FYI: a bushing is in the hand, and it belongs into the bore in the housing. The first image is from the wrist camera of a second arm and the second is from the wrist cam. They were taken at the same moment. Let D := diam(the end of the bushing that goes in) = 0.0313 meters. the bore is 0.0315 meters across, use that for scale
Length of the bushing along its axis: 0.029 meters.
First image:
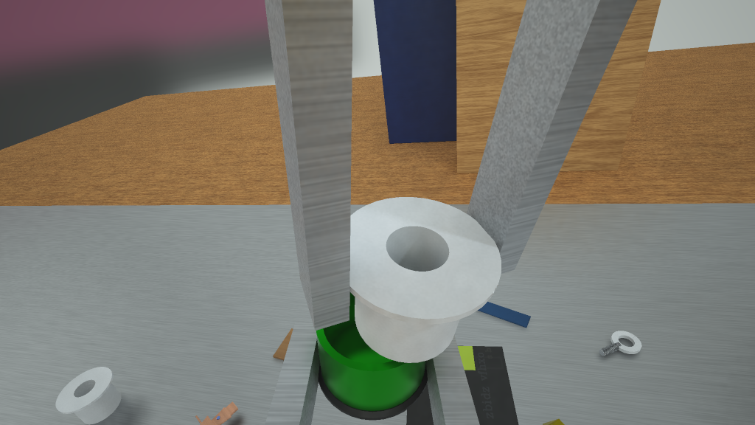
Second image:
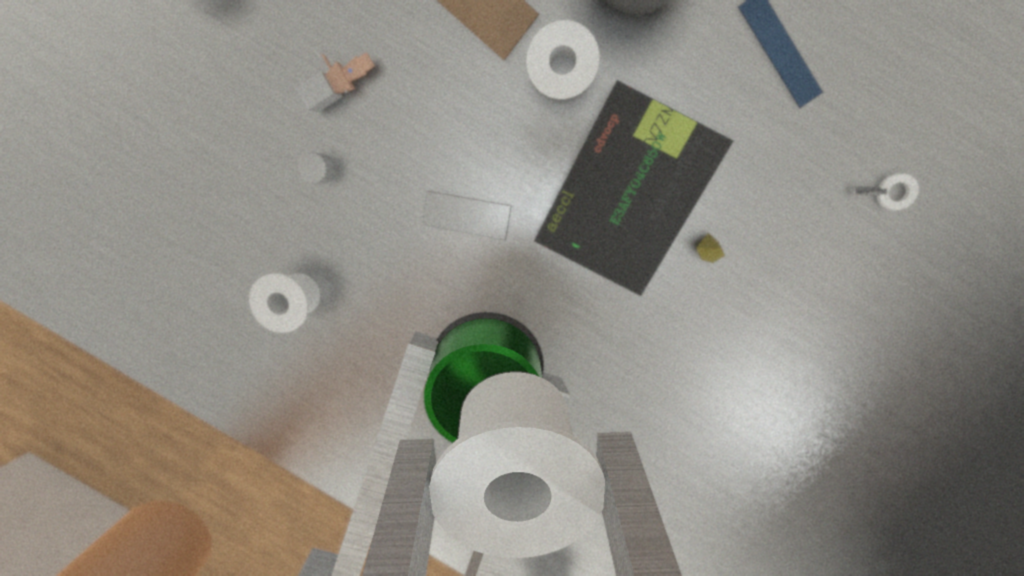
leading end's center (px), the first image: (405, 314)
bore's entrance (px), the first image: (373, 318)
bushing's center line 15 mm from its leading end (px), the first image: (411, 282)
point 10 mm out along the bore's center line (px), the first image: (373, 296)
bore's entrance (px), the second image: (484, 399)
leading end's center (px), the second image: (514, 417)
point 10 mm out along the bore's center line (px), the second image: (482, 418)
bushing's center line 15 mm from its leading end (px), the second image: (516, 454)
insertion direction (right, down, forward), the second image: [-0.01, -0.30, 0.96]
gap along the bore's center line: 3.1 mm
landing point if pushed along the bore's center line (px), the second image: (514, 411)
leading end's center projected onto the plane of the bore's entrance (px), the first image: (404, 320)

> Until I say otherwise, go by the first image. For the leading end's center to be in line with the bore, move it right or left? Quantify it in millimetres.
9.9 mm left

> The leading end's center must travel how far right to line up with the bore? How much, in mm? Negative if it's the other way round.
-9.9

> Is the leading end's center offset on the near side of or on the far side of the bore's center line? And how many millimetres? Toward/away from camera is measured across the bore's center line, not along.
0.1 mm to the near side

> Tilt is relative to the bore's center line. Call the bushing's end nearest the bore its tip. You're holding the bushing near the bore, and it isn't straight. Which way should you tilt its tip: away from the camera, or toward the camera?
toward

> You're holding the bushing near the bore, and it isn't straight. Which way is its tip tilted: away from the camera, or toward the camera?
away

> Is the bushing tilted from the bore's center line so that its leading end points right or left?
left

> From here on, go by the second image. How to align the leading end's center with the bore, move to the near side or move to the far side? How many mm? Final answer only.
3.8 mm to the near side

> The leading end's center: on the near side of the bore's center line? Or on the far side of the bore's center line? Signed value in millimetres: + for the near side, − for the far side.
-3.8

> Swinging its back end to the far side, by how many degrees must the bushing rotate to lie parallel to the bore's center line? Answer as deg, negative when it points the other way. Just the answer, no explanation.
-7.1
